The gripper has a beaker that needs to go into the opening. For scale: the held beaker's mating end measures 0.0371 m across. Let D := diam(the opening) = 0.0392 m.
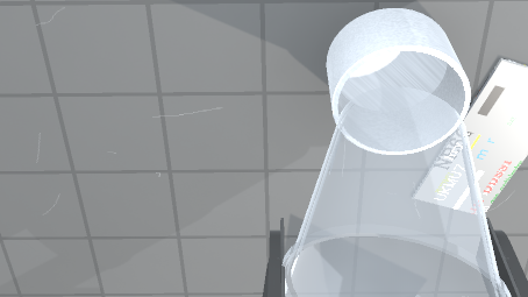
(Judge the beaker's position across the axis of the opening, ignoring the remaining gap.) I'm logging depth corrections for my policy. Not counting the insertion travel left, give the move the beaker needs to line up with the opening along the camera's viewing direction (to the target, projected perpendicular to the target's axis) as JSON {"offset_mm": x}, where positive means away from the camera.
{"offset_mm": -1}

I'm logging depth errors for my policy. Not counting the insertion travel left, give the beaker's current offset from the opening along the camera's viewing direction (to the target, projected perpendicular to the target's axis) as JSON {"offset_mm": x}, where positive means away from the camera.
{"offset_mm": 1}

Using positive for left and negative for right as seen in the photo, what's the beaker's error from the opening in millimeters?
+3 mm

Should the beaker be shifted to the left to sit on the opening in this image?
No

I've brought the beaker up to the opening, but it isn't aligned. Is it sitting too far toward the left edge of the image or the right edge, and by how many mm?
The left edge, 3 mm

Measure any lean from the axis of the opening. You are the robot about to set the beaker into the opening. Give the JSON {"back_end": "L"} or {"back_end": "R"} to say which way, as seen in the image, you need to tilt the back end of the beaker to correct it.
{"back_end": "R"}

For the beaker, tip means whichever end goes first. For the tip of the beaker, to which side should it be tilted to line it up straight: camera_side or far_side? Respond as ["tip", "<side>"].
["tip", "far_side"]

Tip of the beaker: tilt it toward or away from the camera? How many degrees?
Away, 2°

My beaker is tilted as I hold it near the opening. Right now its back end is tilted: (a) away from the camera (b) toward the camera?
a
